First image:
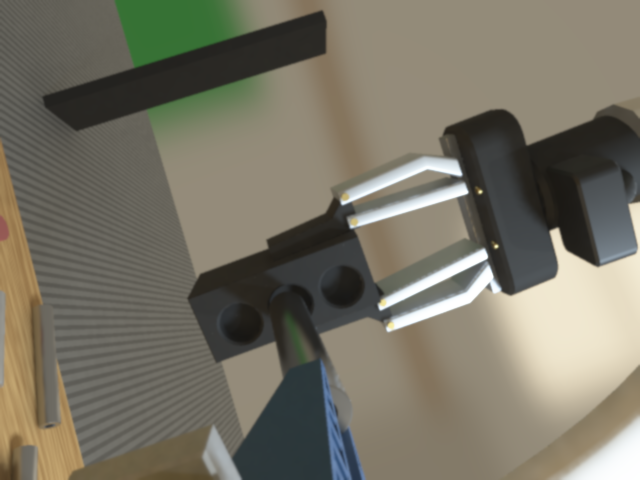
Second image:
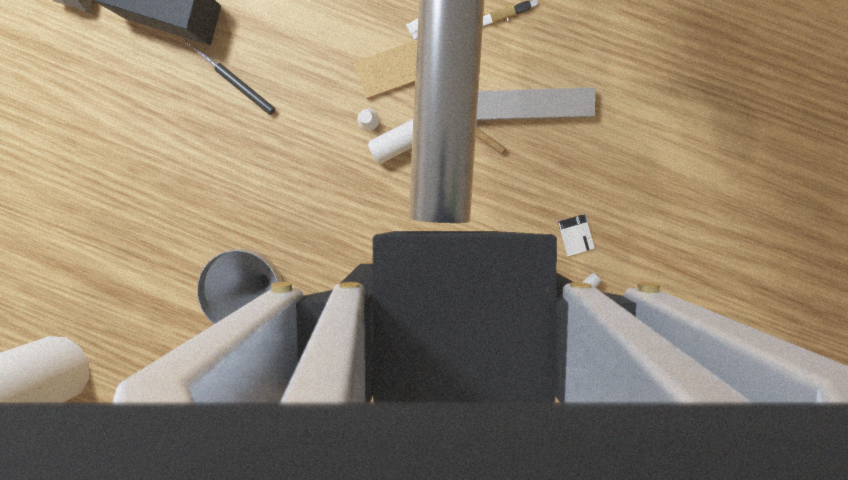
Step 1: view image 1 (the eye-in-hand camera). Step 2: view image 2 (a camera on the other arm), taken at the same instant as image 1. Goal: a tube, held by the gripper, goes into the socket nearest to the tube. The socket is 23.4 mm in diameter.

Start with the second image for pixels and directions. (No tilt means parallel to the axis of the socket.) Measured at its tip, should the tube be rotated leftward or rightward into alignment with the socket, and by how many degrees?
Rightward, 3.1°
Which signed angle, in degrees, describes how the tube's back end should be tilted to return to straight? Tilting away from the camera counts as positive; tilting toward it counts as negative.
+5.9°
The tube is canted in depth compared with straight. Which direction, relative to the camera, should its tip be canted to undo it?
Toward the camera
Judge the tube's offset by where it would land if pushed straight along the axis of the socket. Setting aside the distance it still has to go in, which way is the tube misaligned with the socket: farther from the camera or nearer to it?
Farther
